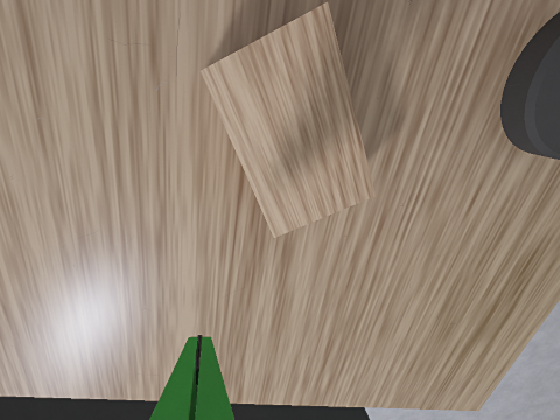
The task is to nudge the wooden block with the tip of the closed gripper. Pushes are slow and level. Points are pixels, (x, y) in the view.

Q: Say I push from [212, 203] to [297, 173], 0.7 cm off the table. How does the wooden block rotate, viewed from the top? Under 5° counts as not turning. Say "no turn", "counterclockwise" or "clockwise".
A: counterclockwise
